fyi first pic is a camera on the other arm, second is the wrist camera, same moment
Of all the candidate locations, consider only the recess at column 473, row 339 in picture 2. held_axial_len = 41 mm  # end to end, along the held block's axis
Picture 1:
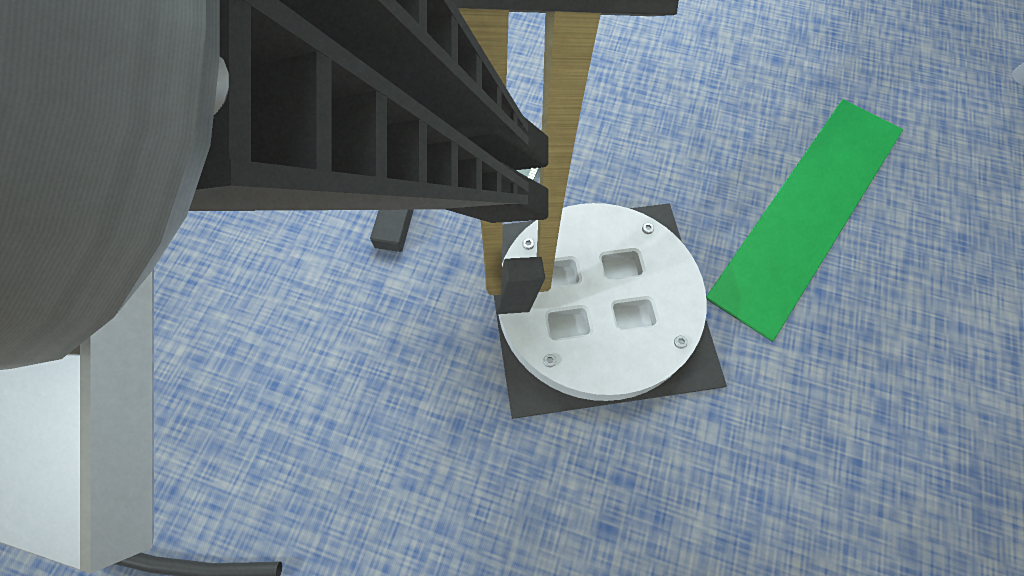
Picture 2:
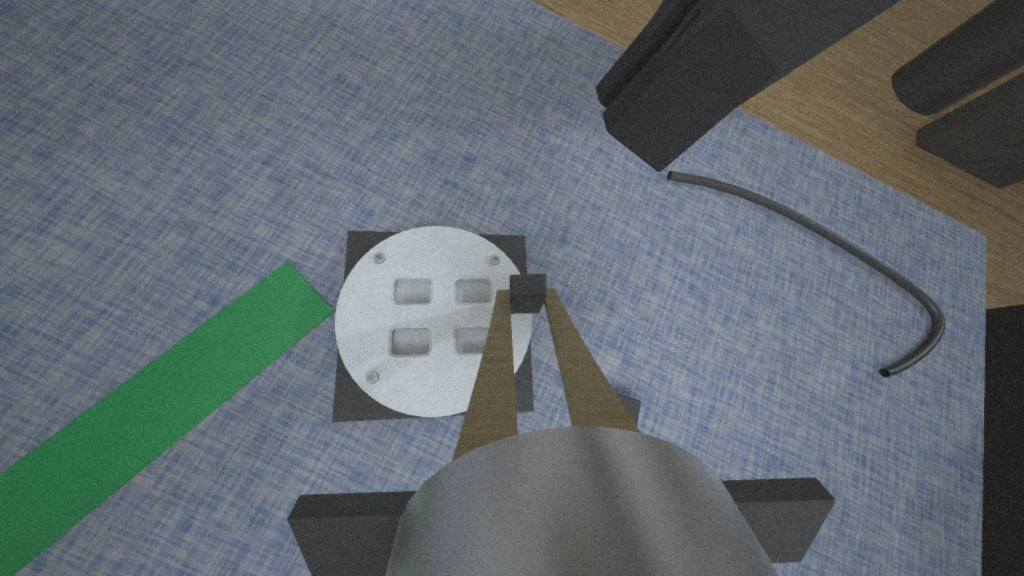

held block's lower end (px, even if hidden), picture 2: [524, 304]
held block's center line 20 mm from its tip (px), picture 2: [526, 295]
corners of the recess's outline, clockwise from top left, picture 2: [455, 327], [491, 326], [492, 352], [455, 353]
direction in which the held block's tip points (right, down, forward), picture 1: [-0.14, 0.40, 0.91]
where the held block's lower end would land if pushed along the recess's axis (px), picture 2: [520, 307]
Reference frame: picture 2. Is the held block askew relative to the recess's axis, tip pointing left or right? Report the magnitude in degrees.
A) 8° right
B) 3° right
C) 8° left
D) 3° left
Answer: A
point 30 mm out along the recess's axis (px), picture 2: [477, 332]
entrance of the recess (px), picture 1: [558, 272]
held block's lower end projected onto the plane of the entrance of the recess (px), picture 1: [511, 311]
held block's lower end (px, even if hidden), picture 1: [511, 303]
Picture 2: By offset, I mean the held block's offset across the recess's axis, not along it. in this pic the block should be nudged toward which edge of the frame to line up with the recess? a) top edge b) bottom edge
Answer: b
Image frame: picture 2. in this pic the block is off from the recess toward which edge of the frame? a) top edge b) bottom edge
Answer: a
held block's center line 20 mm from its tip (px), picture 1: [517, 287]
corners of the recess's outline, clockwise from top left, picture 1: [537, 262], [575, 257], [580, 282], [542, 287]
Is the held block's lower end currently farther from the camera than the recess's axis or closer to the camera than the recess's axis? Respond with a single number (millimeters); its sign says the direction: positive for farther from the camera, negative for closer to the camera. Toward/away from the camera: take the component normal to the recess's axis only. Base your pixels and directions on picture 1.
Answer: -25.9
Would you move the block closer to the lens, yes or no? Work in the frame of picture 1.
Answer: No
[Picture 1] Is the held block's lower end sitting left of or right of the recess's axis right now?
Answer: left
